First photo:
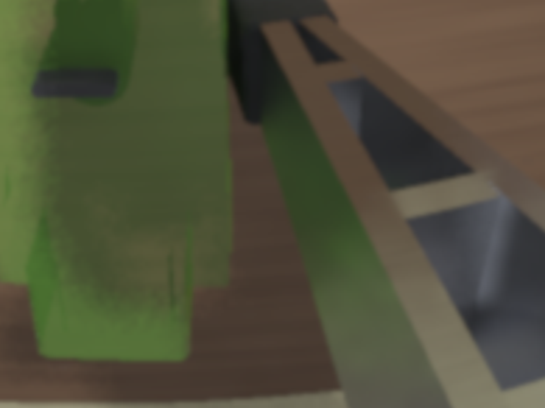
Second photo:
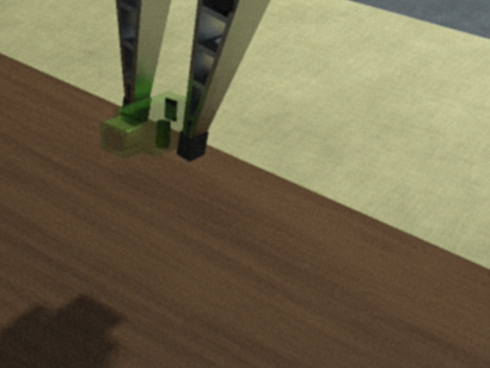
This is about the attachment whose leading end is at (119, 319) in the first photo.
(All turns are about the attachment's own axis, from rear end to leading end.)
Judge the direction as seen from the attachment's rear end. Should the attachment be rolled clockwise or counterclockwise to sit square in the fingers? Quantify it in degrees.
10.3° counterclockwise

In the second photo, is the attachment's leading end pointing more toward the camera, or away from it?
toward
